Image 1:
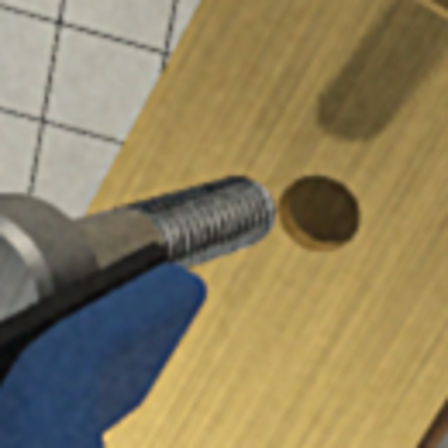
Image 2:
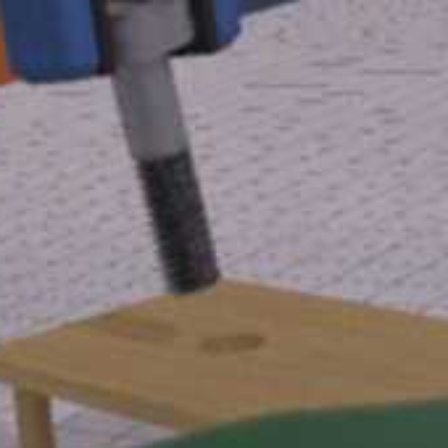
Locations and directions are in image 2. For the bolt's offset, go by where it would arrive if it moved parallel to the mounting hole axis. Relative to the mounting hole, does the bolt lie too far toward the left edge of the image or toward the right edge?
It lies too far toward the left edge.

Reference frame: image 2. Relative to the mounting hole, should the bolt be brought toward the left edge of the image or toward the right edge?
It should be brought toward the right edge.

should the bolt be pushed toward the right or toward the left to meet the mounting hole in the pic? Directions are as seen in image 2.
toward the right

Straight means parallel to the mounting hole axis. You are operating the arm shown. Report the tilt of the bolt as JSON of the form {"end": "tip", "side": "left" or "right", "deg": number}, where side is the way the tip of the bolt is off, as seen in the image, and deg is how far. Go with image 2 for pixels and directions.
{"end": "tip", "side": "right", "deg": 8.1}

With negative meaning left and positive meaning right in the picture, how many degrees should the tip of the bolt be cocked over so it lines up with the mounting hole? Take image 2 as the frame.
-8.1°

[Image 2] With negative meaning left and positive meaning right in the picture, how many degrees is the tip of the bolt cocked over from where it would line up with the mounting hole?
8.1°

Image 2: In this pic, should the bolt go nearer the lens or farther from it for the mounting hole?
Farther

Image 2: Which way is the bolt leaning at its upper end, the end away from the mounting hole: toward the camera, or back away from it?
Toward the camera

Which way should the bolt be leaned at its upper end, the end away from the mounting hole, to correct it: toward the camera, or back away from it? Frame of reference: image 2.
Back away from it

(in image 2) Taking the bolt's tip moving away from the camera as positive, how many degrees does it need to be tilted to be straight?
-6.3°
